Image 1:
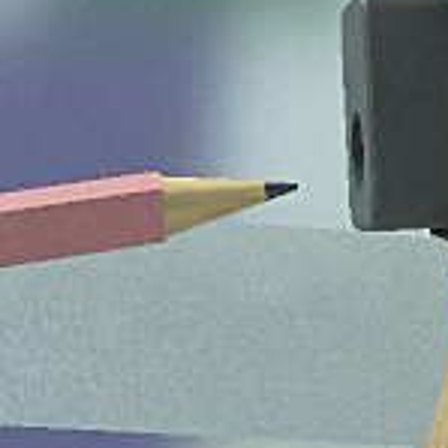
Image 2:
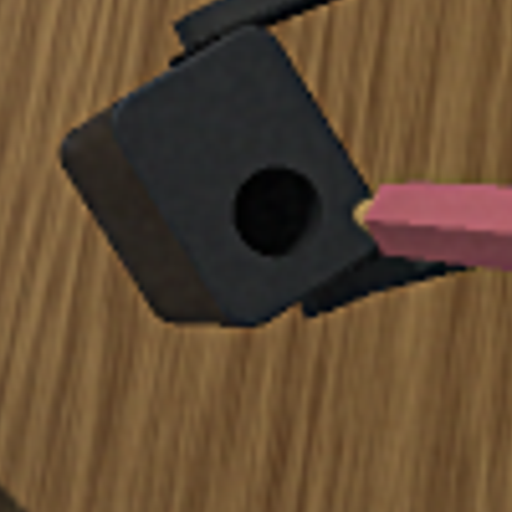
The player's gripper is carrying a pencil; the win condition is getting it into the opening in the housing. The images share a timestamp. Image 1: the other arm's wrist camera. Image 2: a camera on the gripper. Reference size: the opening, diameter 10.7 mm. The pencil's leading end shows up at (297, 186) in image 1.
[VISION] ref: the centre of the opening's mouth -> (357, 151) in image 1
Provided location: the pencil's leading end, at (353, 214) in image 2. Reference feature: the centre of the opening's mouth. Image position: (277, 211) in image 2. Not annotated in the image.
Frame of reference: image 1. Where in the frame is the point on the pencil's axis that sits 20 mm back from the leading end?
(135, 210)
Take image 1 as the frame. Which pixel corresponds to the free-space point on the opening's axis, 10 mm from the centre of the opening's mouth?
(281, 155)
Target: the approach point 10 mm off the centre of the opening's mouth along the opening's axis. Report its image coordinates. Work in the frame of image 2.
(295, 208)
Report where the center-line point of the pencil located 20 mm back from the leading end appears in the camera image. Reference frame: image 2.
(412, 219)
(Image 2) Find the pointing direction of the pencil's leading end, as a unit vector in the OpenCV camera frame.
[-0.40, 0.02, 0.92]
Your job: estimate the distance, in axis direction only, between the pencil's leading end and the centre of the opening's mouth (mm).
8.7
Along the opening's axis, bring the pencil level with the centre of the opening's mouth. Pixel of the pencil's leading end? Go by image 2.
(336, 216)
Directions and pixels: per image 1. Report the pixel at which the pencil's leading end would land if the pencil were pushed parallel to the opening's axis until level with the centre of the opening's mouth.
(365, 183)
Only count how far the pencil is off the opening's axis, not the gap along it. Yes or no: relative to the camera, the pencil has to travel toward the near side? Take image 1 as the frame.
No
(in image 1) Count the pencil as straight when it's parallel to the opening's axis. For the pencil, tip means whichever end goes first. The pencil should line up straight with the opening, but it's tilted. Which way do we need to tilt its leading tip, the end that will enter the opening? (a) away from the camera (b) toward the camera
b
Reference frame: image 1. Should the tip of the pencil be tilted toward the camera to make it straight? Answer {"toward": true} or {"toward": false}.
{"toward": true}
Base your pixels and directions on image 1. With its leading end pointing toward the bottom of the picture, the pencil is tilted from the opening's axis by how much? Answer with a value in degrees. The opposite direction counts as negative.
-5.4
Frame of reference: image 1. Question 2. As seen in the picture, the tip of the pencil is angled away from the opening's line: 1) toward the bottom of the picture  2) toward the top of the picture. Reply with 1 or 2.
2
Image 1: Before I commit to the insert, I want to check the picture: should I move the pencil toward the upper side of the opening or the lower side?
Move it toward the upper side in the picture.
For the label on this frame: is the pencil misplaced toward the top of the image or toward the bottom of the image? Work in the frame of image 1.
Bottom
